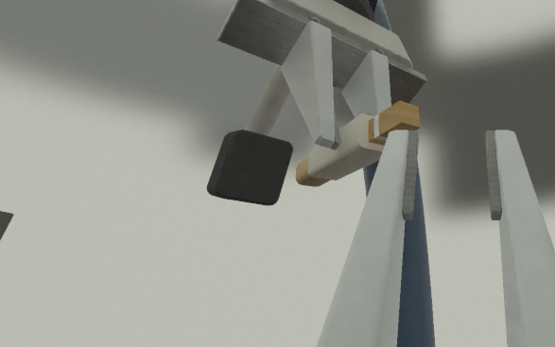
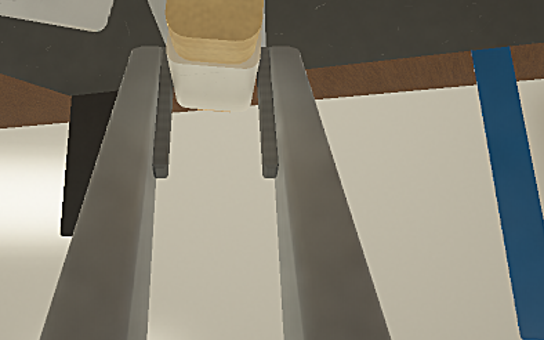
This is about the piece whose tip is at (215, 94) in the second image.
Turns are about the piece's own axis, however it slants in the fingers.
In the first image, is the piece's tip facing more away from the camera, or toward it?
toward
